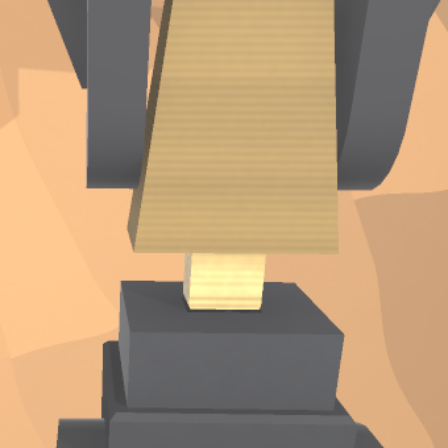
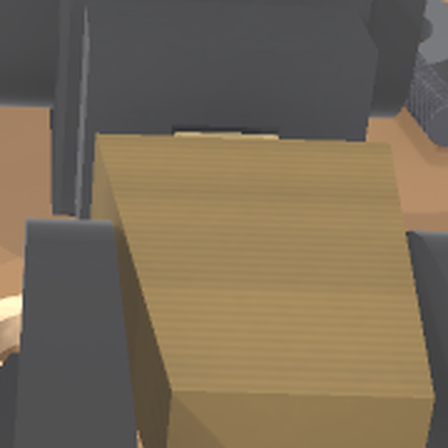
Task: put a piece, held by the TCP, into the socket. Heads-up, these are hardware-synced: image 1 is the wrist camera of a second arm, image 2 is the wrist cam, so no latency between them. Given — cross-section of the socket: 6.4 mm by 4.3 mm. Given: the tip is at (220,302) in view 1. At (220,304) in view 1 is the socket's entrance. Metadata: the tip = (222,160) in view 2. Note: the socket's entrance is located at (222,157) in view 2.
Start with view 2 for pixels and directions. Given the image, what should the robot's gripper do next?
It's lined up and straight, so slide it straight in.
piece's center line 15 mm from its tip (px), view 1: (234,127)
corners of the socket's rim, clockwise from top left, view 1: (181,297), (251,297), (262,312), (187,312)
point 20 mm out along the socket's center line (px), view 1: (240,64)
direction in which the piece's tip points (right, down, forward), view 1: [0.00, 0.94, 0.35]
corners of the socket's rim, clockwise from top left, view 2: (172,125), (279,128), (272,190), (167,186)
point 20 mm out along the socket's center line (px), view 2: (272,364)
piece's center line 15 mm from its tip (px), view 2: (259,307)
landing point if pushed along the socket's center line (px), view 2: (222,159)
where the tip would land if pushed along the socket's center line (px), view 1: (220,304)
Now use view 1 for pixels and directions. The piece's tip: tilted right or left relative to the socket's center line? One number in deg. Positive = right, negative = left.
0
